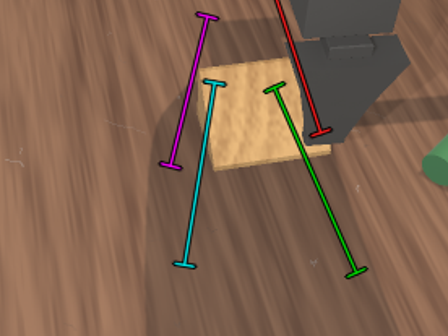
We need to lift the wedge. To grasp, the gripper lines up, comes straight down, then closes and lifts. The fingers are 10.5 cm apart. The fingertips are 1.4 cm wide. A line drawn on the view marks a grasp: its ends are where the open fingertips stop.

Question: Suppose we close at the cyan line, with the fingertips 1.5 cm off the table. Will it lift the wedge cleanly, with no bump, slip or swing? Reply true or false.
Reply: false
